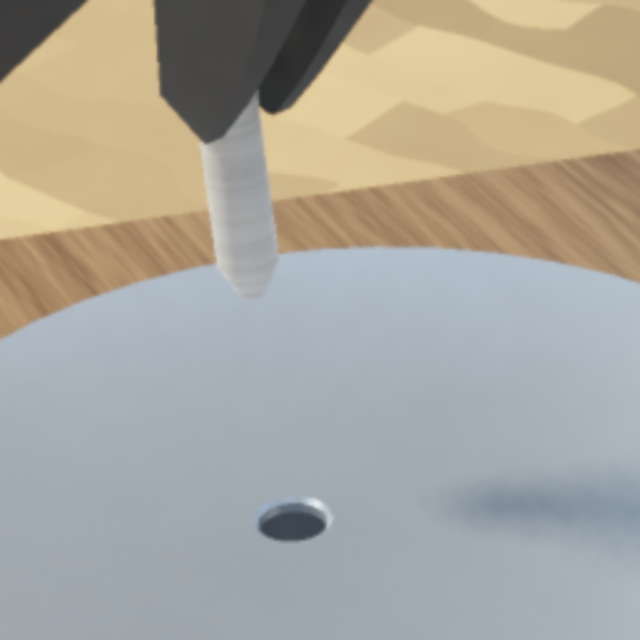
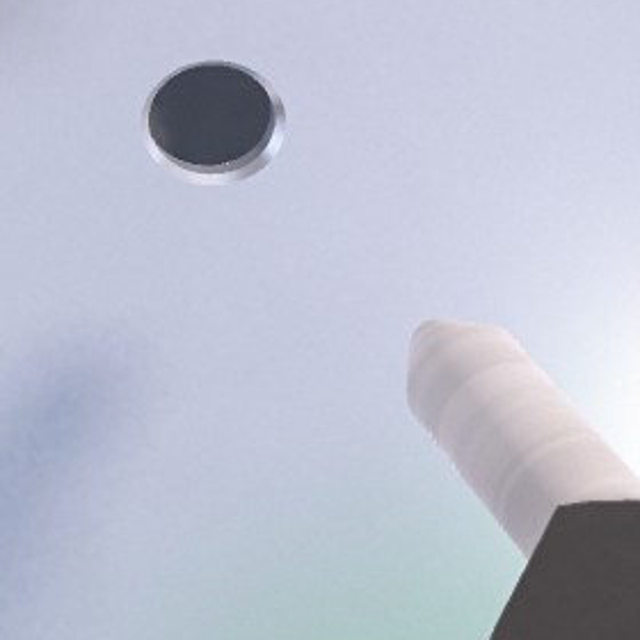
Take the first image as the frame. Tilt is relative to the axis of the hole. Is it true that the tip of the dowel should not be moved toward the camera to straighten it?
Yes
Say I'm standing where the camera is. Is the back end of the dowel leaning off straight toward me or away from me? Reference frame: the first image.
Away
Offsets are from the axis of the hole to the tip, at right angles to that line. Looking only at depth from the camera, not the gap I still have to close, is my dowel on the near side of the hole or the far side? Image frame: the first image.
It's on the far side.
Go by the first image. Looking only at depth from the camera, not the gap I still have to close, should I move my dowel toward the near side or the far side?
Toward the near side.
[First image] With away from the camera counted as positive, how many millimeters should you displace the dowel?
-6.0 mm
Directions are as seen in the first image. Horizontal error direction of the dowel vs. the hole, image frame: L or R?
L
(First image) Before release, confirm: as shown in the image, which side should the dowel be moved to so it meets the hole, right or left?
Right
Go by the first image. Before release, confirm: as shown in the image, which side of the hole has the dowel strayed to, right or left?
Left
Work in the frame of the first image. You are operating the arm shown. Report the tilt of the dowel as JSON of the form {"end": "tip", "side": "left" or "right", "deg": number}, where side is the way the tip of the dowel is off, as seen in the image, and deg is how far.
{"end": "tip", "side": "right", "deg": 4}
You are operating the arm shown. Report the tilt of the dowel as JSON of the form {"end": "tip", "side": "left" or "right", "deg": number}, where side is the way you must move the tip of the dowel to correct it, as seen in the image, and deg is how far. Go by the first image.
{"end": "tip", "side": "left", "deg": 4}
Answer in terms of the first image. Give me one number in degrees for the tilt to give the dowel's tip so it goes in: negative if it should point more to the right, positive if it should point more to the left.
+4°
